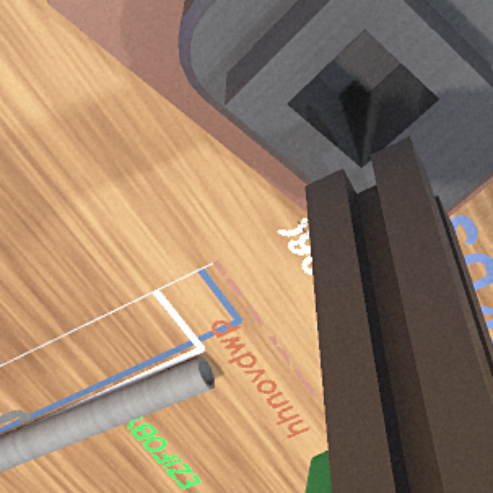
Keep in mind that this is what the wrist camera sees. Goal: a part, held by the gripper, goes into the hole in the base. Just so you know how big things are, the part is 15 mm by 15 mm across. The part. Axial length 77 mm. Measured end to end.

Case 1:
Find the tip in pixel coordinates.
[380, 207]
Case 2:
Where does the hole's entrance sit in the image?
[363, 101]
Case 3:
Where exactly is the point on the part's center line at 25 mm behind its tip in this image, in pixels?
[402, 306]
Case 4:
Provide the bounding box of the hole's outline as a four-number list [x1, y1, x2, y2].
[286, 28, 439, 168]
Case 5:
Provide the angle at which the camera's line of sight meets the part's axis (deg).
27
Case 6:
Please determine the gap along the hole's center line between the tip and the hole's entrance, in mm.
17.6
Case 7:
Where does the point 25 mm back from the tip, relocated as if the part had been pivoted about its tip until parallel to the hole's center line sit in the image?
[398, 323]
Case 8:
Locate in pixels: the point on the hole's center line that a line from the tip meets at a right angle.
[372, 163]
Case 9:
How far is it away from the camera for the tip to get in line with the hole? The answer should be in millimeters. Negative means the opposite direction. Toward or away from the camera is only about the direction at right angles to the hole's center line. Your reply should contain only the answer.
-6.9
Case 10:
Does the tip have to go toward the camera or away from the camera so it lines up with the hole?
toward
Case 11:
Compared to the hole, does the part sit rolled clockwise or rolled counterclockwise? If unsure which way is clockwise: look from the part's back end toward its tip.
clockwise
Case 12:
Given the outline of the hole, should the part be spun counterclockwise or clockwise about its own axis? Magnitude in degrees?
19° counterclockwise
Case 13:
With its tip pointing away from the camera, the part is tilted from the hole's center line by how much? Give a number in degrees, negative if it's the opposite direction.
5
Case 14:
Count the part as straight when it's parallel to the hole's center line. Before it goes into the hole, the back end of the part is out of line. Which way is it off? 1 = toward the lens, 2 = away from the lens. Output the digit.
1
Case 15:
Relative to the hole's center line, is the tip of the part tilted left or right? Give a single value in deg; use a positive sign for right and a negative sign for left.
-2
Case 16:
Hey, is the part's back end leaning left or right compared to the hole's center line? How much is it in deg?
2° right
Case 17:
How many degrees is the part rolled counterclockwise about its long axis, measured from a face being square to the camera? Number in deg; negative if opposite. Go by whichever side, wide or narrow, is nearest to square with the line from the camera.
14
